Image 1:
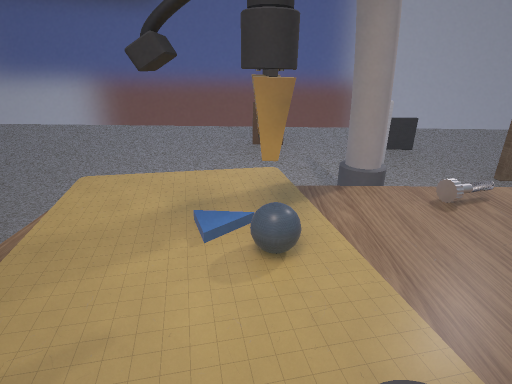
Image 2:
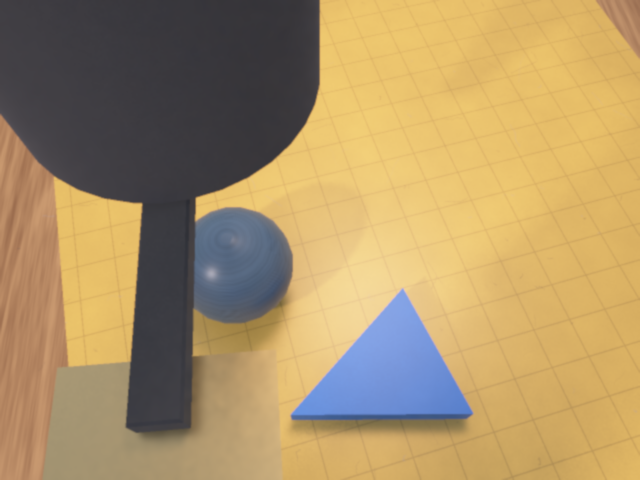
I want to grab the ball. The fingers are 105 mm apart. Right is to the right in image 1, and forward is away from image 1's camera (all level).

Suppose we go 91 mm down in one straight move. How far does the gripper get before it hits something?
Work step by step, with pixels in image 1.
Path of the gripper's tip: (266, 147) to (264, 219)
Height above the table: 111 mm to 20 mm
After 60 mm, a finger hits the ball at (275, 214).
Answer: About 60 mm
